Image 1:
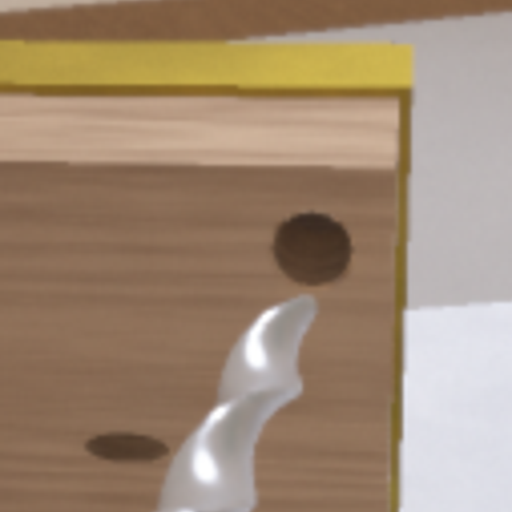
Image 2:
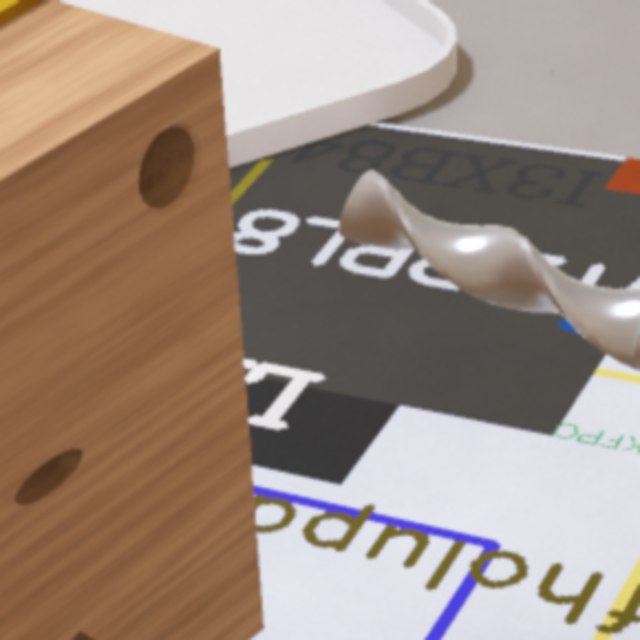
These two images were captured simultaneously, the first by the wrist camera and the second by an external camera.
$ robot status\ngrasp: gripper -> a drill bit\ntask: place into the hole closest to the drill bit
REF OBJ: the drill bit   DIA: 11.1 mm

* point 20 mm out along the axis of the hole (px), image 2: (263, 200)
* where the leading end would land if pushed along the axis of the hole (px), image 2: (166, 140)
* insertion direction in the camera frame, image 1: [0.11, -0.46, 0.88]
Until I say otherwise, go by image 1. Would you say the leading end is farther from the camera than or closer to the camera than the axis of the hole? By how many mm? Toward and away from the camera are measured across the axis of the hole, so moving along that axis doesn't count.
5.2 mm closer
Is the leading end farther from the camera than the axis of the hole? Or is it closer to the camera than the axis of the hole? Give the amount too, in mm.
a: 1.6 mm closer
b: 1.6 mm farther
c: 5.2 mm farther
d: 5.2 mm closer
d
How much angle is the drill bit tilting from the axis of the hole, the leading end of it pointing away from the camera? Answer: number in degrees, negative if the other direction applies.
-1
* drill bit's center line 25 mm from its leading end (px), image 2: (479, 257)
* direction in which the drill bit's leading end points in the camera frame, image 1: [0.22, -0.45, 0.86]
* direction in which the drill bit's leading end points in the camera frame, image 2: [-0.59, -0.43, 0.68]
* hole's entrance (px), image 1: (311, 251)
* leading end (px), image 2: (356, 203)
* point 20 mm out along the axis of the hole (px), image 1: (302, 299)
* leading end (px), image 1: (290, 321)
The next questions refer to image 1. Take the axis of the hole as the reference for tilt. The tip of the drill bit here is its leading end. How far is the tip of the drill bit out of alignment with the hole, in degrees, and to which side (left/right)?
6 degrees, right
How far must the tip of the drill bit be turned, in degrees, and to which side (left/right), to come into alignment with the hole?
6 degrees, left
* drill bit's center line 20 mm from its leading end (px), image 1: (259, 387)
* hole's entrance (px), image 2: (170, 168)
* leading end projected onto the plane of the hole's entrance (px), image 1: (310, 222)
